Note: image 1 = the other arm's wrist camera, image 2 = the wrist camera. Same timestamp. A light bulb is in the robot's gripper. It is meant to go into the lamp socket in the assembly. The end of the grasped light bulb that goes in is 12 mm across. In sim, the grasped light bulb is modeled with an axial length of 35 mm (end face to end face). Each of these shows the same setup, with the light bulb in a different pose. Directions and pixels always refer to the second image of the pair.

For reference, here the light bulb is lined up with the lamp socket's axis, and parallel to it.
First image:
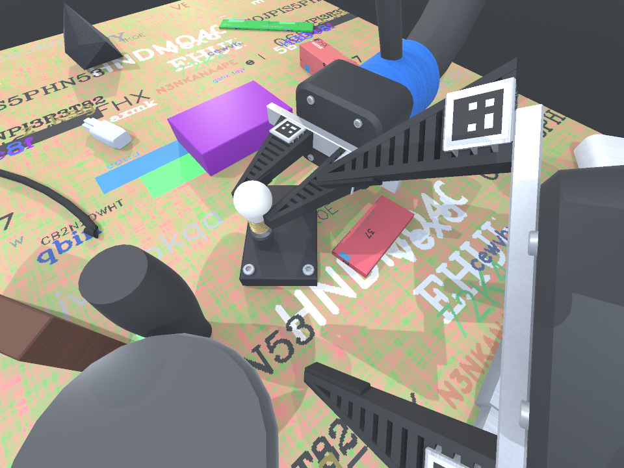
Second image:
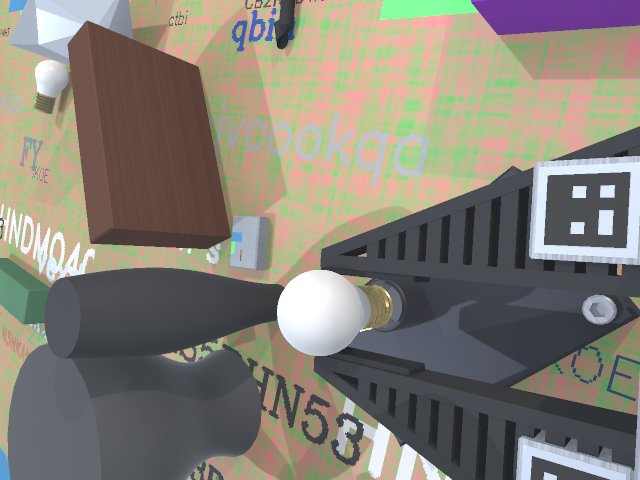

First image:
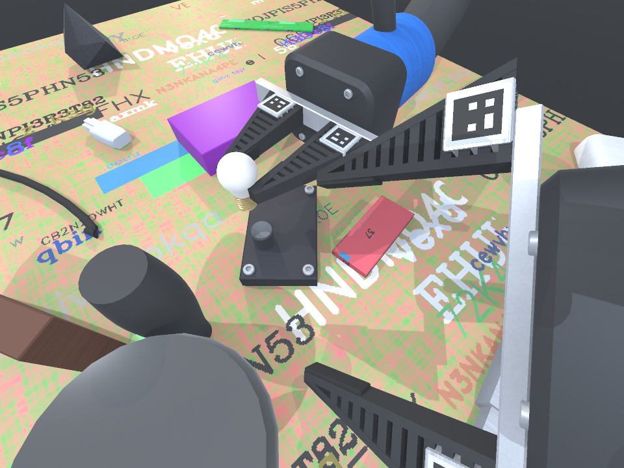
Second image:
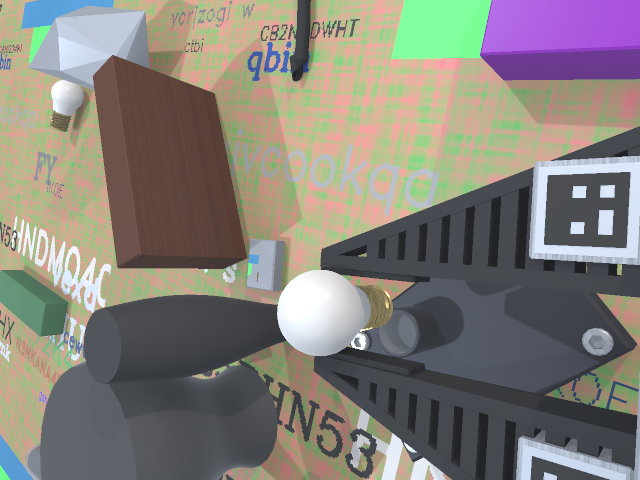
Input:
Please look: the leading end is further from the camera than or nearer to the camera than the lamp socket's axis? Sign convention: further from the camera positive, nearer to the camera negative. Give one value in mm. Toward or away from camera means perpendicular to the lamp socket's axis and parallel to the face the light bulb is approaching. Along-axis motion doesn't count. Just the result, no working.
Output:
-4.0
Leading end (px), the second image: (375, 306)
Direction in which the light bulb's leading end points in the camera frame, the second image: [0.61, 0.05, 0.79]
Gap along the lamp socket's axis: 16.4 mm
